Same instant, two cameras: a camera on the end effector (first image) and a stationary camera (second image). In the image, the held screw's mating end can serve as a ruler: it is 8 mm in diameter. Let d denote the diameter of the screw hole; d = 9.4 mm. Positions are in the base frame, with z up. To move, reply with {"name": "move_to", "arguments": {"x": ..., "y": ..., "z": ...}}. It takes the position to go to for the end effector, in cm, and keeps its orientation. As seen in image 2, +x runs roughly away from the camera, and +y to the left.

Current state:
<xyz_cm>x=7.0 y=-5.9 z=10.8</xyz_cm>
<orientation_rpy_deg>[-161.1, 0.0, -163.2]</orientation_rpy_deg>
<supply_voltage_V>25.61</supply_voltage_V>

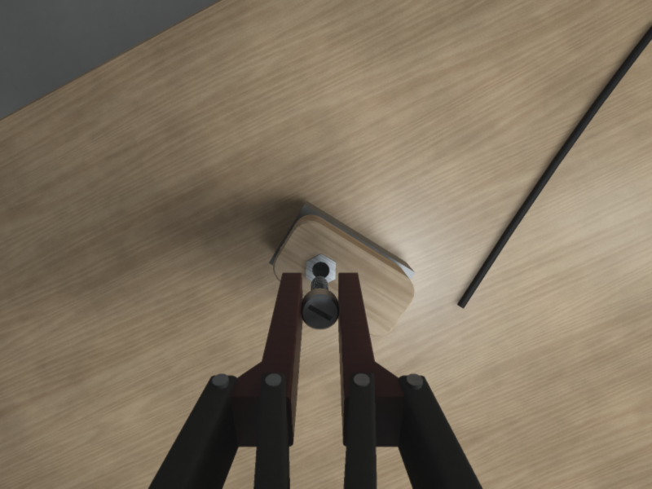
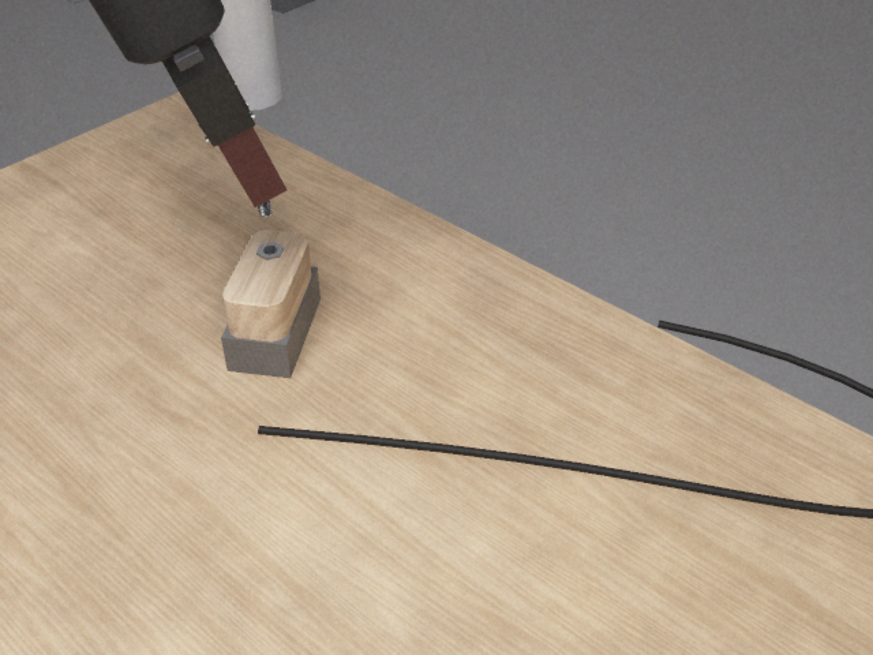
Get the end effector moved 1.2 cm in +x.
{"name": "move_to", "arguments": {"x": 8.2, "y": -5.9, "z": 10.8}}
